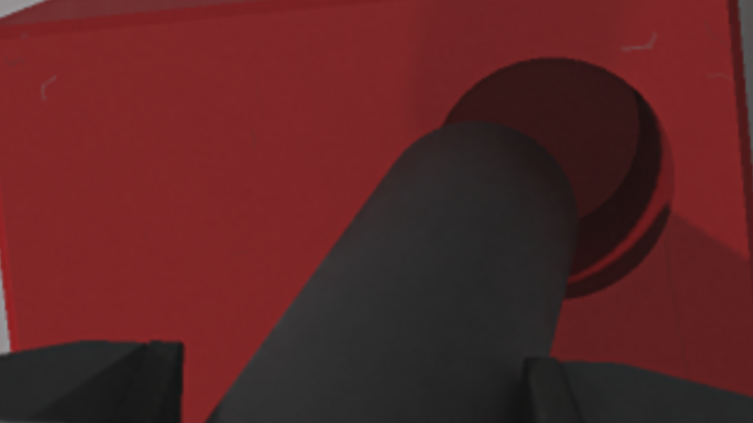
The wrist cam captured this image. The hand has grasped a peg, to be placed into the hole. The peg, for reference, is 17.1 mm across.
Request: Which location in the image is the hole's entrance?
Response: [551, 179]

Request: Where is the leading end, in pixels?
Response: [476, 221]

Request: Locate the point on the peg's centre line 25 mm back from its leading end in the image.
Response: [443, 293]

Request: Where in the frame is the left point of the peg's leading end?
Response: [376, 218]

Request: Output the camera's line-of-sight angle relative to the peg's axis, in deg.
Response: 13.3

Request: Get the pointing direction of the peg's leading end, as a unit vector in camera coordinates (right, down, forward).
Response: [0.13, -0.14, 0.98]

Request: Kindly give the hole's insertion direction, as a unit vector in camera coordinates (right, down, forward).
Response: [0.02, -0.10, 0.99]

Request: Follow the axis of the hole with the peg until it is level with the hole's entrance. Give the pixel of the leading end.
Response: [475, 210]

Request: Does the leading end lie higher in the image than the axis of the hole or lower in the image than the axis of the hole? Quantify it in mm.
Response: 2.7 mm lower

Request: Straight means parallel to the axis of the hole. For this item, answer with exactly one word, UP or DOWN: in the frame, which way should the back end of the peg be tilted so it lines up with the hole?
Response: UP

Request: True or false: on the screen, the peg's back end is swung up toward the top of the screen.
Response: False

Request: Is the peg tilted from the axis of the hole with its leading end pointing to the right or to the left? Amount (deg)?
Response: 6.4° right

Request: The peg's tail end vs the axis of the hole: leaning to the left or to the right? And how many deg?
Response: 6.4° left
